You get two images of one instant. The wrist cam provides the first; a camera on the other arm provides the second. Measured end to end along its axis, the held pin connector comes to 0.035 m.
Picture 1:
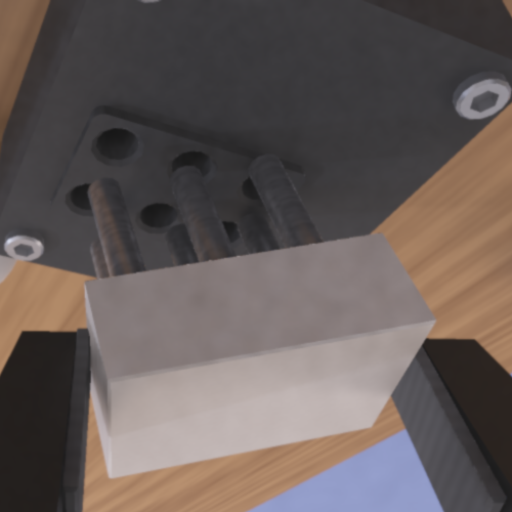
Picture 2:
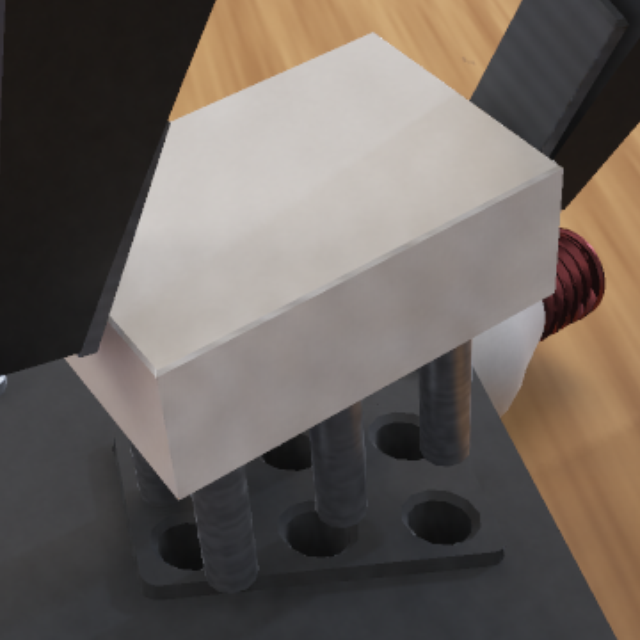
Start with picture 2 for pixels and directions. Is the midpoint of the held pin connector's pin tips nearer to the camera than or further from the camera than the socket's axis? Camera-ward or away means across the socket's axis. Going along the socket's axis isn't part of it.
Nearer

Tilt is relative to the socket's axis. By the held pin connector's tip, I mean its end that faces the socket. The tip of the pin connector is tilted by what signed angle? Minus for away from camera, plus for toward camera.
-10°

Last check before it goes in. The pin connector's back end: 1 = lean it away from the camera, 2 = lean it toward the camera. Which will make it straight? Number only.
1

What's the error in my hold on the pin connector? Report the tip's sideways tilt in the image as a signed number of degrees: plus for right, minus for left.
8°

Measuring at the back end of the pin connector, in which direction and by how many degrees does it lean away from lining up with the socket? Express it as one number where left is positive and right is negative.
+8°

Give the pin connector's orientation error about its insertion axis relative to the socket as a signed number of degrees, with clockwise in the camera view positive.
-21°

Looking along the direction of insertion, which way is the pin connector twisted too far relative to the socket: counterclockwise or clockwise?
counterclockwise

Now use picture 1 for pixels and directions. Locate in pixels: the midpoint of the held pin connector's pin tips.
x=181, y=207

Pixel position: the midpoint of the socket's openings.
x=174, y=195

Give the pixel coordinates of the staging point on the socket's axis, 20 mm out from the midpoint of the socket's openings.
x=182, y=301

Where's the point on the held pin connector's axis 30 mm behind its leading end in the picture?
x=245, y=374

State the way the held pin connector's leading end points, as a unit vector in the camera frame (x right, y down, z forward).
[-0.20, -0.76, 0.62]

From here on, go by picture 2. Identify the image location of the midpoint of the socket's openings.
x=303, y=485

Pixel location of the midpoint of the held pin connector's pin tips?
x=305, y=467

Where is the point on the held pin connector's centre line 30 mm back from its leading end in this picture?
x=282, y=226

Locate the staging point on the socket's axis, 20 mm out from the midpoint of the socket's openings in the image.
x=322, y=316

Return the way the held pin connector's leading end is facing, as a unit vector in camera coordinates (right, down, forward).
[0.08, 0.75, 0.66]

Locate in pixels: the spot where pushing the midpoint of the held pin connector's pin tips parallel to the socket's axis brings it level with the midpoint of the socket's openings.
x=302, y=494

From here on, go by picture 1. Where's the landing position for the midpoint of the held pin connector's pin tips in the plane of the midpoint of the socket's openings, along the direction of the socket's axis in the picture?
x=180, y=190

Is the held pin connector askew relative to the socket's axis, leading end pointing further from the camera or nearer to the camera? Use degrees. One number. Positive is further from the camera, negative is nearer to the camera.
1

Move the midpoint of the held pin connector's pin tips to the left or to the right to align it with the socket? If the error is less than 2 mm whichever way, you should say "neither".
neither

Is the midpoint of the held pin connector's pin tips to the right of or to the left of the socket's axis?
Right
